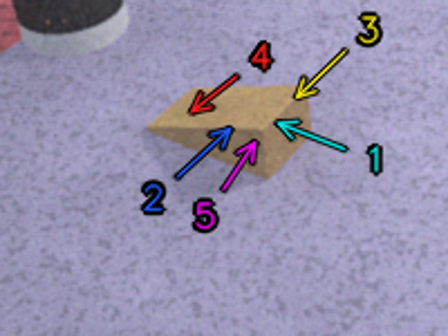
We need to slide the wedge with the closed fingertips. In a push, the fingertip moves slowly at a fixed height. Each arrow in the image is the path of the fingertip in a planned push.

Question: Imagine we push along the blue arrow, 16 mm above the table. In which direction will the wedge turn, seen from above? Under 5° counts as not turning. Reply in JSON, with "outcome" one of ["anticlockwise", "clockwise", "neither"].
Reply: {"outcome": "neither"}
